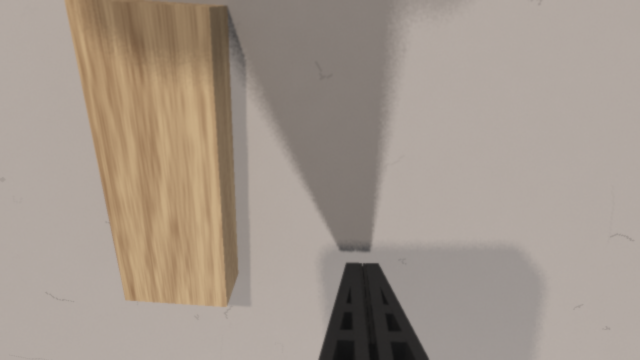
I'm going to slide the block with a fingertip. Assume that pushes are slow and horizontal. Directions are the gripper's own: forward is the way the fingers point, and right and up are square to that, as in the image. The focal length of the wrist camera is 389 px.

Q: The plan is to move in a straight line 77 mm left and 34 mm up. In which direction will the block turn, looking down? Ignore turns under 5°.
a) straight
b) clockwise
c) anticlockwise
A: b
